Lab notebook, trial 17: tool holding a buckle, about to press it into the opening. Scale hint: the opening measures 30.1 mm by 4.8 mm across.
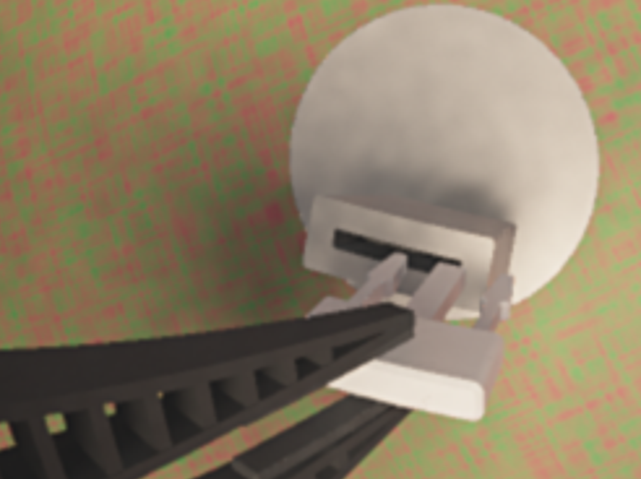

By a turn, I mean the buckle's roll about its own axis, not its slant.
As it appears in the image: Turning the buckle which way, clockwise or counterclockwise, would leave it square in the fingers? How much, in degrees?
counterclockwise, 4°
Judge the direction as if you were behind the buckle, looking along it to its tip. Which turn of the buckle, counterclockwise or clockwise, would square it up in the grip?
counterclockwise
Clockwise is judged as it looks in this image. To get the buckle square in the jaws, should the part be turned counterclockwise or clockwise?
counterclockwise
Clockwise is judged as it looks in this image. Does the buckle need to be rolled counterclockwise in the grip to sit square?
yes
